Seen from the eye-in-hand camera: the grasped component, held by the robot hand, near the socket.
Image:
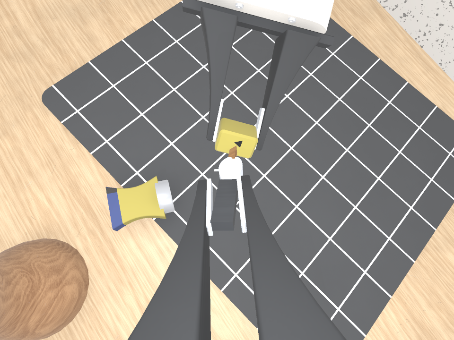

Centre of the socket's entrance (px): (238, 143)
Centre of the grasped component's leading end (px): (234, 149)
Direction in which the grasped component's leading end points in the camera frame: [0.10, -0.53, 0.84]
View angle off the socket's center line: 33°
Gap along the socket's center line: 11.5 mm
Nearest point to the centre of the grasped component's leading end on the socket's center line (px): (239, 153)
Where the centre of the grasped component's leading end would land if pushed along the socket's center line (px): (234, 139)
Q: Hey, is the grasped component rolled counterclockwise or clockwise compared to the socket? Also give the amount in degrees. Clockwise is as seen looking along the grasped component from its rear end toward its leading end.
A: Hard to tell from this view: probably between 5° clockwise and 31° counterclockwise. A closer look or another angle would help.
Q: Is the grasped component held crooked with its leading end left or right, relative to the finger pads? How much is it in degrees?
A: Right, 7°
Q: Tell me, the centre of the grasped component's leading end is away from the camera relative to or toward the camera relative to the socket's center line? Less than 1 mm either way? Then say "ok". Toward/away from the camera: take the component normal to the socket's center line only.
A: Toward
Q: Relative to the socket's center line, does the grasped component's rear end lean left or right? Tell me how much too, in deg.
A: Left, 4°
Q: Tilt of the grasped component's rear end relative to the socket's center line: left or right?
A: Left
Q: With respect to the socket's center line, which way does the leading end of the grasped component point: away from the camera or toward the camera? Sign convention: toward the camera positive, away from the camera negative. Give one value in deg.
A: -6
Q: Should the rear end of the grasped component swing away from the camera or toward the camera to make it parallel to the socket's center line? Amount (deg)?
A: Away, 6°
